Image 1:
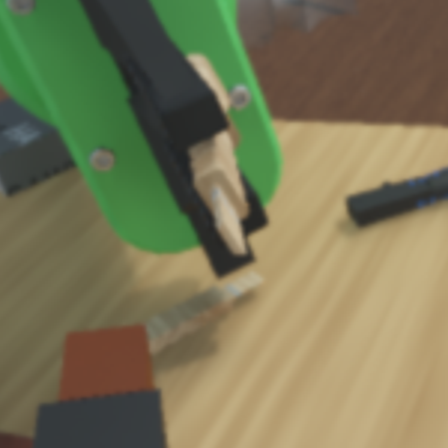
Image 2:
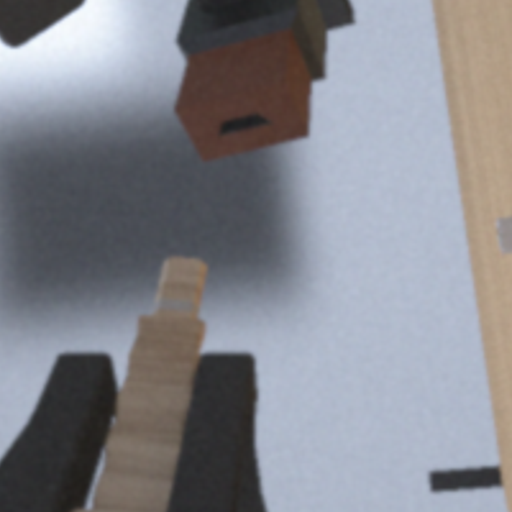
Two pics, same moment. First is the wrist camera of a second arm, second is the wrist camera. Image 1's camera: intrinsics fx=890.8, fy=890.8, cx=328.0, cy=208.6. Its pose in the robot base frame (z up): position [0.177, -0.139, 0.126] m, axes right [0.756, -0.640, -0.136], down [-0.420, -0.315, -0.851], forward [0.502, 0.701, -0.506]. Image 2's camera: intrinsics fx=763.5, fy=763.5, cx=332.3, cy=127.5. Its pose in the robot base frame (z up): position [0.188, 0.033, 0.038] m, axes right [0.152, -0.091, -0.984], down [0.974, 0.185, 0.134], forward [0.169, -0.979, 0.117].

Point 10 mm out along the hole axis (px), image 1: (116, 326)
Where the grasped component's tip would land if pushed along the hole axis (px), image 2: (192, 226)
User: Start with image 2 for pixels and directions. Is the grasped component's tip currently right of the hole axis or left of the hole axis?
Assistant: Left
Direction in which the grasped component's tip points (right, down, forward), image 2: [0.01, -0.63, 0.78]
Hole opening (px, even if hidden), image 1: (114, 377)
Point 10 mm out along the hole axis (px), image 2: (233, 181)
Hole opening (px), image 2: (242, 123)
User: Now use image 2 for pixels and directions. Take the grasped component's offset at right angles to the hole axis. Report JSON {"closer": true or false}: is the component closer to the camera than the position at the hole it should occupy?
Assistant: {"closer": false}
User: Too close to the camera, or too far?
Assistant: Too far.
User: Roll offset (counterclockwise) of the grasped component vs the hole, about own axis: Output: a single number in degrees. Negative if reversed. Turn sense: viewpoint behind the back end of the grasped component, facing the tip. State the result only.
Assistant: -25
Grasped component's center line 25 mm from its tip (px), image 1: (211, 149)
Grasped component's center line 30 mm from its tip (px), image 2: (137, 490)
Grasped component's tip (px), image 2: (185, 261)
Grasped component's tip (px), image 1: (230, 239)
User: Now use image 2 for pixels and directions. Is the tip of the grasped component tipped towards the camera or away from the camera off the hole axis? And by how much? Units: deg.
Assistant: Away, 1 degree
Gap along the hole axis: 6.1 mm
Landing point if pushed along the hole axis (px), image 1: (235, 267)
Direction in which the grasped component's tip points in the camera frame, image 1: [0.20, 0.48, -0.85]
